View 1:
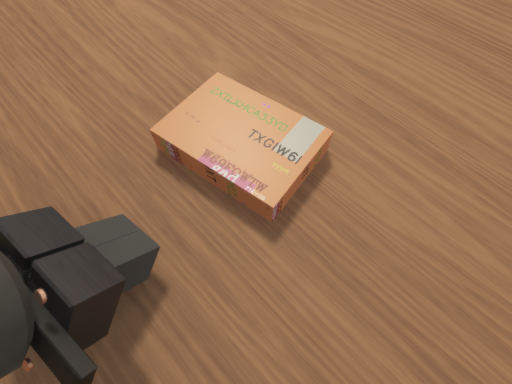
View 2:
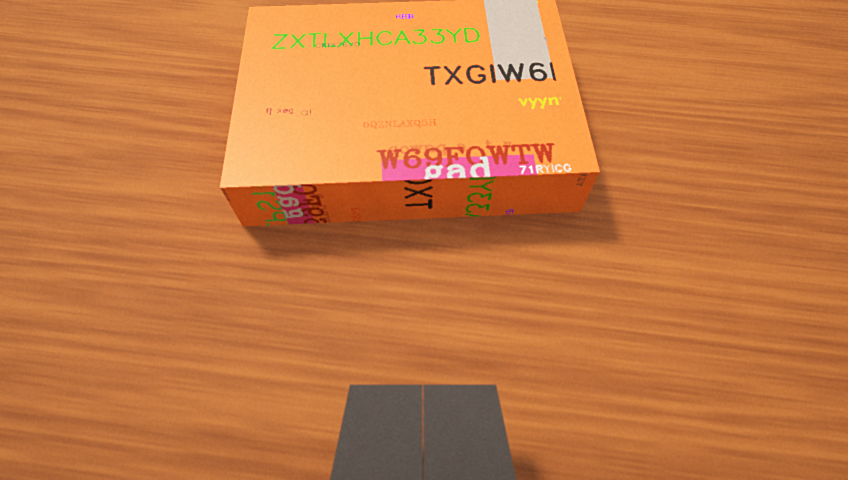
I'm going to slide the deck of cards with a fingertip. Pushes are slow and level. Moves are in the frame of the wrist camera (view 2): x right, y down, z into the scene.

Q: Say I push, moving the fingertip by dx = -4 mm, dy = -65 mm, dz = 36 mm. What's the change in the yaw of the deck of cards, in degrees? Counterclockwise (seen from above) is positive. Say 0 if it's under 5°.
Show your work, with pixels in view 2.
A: The push goes from (423, 426) to (407, 138).
In view 2, it goes mostly up.
The center of mass is at (407, 104). Projected to the push's height, it's at (407, 99).
The push's line passes through the center of mass.
Pushing up, through the center of mass, slides it with almost no turn.
Answer: 0

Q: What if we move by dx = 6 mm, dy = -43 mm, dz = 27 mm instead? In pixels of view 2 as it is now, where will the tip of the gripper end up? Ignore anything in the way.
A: (446, 219)
